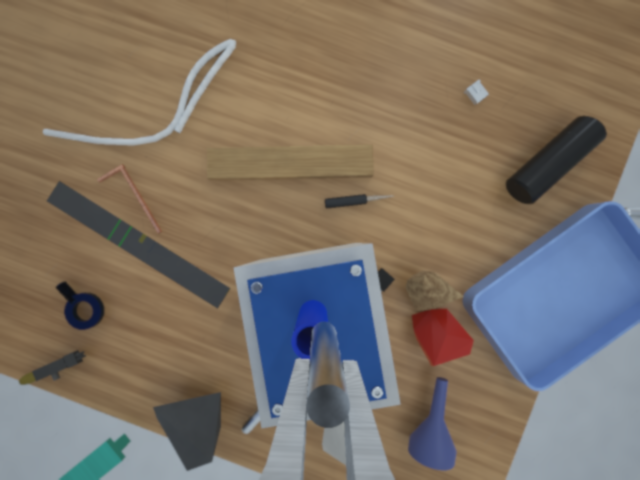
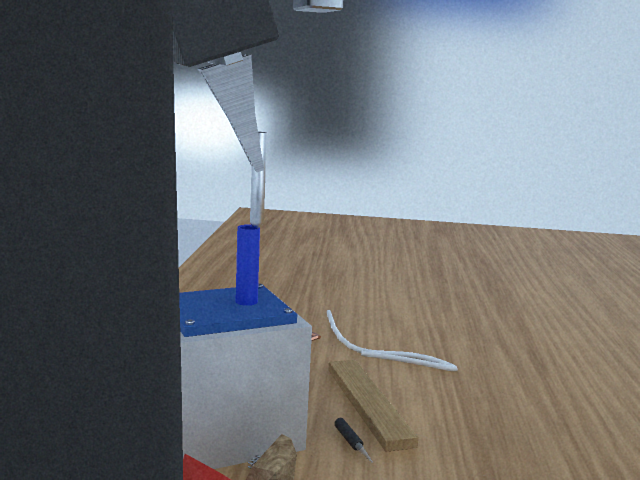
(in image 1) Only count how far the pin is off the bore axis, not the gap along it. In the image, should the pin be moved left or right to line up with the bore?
Left
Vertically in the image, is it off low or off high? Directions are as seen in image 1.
High
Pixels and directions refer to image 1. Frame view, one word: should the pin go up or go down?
down
